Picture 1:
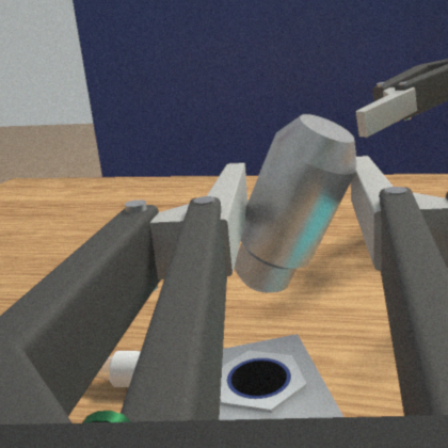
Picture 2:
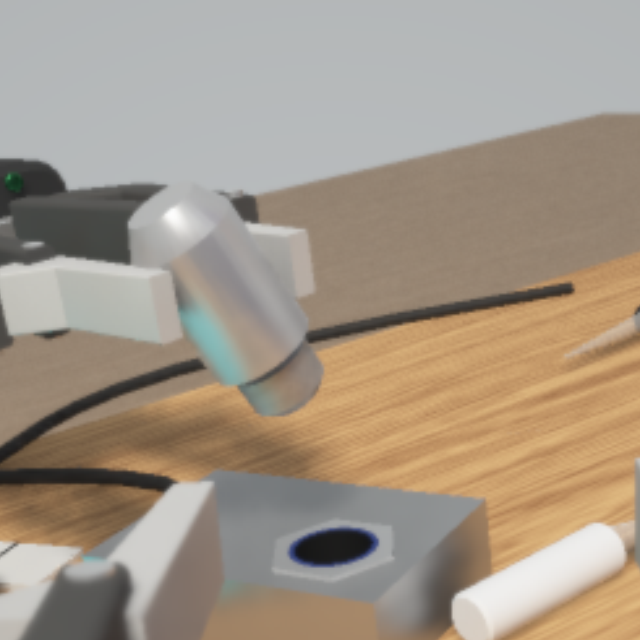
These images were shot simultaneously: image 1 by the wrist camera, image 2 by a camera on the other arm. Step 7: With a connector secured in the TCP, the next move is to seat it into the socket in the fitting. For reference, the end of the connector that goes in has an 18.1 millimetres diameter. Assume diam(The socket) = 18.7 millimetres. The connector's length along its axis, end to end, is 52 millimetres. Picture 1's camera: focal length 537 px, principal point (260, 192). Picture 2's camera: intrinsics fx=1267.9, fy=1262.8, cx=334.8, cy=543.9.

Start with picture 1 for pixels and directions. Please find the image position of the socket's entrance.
(258, 377)

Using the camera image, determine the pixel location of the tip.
(258, 279)

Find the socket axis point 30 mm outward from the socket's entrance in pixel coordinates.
(252, 296)

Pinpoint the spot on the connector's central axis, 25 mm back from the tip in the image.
(289, 211)

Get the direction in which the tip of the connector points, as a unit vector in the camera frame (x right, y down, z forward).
[-0.35, 0.84, 0.42]

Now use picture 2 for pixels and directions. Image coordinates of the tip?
(295, 397)

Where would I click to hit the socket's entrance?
(333, 546)

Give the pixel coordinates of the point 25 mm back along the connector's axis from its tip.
(233, 308)

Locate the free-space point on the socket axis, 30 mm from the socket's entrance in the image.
(316, 425)

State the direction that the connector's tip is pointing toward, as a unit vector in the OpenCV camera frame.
[0.50, 0.68, 0.53]

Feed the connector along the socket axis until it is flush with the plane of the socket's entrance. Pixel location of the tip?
(317, 548)

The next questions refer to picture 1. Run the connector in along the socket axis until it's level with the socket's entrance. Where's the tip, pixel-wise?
(266, 382)

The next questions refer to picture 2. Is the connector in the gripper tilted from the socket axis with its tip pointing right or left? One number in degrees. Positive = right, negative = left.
23.9

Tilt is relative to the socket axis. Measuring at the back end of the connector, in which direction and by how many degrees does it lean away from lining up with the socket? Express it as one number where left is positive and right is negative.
+23.9°

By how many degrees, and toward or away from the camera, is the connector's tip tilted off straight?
10.9 degrees, away from the camera.

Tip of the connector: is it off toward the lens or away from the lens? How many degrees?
Away from the lens, 10.9°

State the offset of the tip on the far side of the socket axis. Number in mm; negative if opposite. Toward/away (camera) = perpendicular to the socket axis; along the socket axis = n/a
0.3

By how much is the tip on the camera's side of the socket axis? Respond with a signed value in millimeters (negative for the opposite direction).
-0.3

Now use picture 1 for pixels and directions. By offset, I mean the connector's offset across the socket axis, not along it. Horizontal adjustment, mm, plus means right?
-2.4 mm

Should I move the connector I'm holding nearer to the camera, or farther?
I should move it farther.

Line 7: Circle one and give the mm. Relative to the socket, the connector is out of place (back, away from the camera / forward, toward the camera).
Forward, toward the camera, 2.8 mm
